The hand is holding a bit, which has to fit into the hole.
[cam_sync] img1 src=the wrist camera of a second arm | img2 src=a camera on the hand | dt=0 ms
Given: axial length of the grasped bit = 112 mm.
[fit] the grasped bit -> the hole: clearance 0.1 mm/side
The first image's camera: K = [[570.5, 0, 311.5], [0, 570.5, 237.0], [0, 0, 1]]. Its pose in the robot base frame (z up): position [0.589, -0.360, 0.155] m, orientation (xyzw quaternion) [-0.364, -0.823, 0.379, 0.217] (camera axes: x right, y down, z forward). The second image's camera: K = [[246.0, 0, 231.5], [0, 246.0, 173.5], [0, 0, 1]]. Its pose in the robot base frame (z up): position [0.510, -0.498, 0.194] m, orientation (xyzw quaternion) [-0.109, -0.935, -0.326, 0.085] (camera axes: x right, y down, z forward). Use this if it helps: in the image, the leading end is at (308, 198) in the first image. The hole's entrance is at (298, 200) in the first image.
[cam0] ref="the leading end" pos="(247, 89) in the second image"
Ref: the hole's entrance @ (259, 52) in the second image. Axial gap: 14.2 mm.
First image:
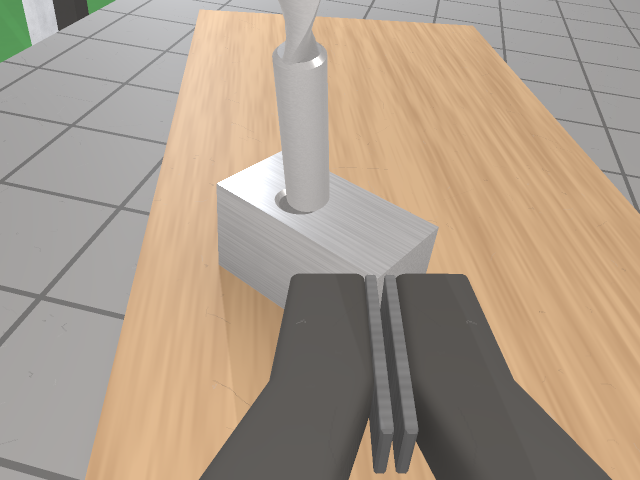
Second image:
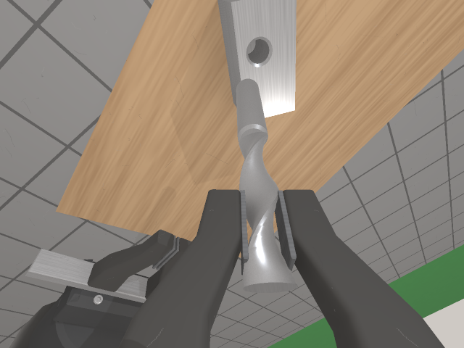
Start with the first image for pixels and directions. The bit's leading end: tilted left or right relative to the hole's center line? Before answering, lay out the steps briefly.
Leading end at (308, 198)
50 mm back along its center line: (299, 52)
If it were straight, that would be at (323, 32)
The difference has a component of 22.4 px left
At about 4.16 px/mm, that's 22.4 / 4.16 = 5.4 mm
Its rear end leans asin(5.4 / 50) = 6° that way, so its leading end points right
So: right
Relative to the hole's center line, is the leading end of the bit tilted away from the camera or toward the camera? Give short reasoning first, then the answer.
If it were straight, the bit would be seen about 56° from end-on
It's seen about 43° from end-on
Its rear end leans 56 - 43 = 13° toward the camera, so its leading end points away from the camera
So: away
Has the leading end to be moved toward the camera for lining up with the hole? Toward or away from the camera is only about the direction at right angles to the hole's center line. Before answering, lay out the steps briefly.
The first image: leading end at (308, 198), hole at (298, 200)
The second image: leading end at (247, 89), hole at (259, 52)
Let g be the gap along the axis, d the offset away from the first image's camera, and s the offset to the right in the first image
s ≈ 3.1 mm
In the first image it looks 0.8 mm out along the axis: 0.82 g + 0.57 d - 0.01 s = 0.8
In the second image it looks 19.4 mm across the axis (down is positive): -0.98 d + 0.22 s = 19.4
Solving: g = 14.3 mm, d = -19.1 mm
So: no
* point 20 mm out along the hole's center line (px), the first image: (302, 149)
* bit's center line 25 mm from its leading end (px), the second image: (249, 109)
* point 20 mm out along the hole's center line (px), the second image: (271, 60)
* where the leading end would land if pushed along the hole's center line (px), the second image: (240, 81)
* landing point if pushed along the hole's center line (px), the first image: (304, 235)
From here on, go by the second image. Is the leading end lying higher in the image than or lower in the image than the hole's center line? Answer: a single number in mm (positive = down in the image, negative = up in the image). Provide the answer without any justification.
16.1
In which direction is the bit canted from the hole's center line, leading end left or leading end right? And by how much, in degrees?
13° right
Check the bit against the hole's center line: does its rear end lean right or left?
left
